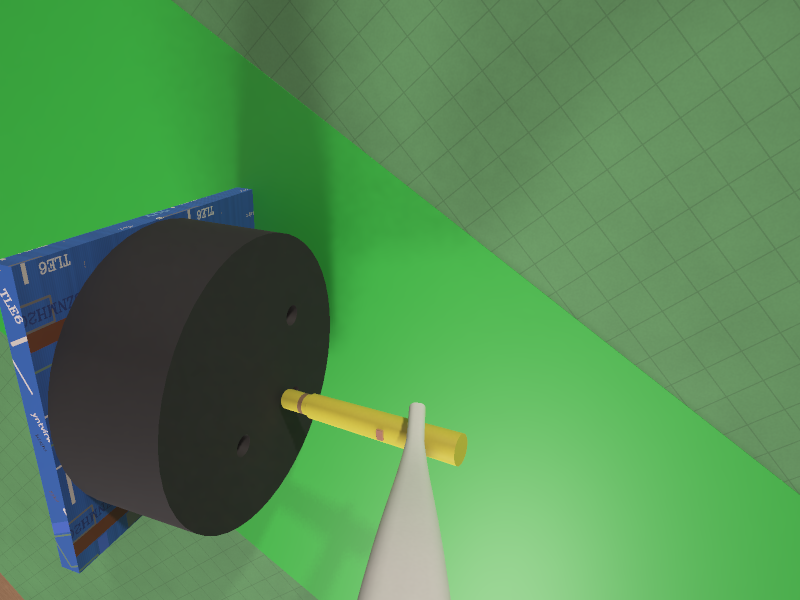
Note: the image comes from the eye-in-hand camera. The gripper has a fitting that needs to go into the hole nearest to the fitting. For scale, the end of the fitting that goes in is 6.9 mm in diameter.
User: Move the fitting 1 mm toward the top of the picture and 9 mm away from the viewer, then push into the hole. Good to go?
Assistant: No. Swing the fitting's back end 13° away from the viewer, pivoting on its tip. Then make that move, and slide it straight in.

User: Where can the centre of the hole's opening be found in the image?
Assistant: (294, 395)

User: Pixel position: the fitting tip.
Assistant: (287, 398)

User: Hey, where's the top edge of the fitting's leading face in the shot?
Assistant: (290, 388)

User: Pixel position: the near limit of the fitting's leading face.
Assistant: (281, 396)

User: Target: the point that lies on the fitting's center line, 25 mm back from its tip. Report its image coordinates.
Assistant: (346, 416)

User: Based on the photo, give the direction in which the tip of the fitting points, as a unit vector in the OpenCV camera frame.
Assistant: [-0.85, -0.14, 0.50]

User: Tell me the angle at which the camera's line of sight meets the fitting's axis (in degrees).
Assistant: 51°

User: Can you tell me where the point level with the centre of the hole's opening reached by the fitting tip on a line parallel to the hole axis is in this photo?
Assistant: (281, 397)

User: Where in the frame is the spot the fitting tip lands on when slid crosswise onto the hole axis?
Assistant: (299, 397)
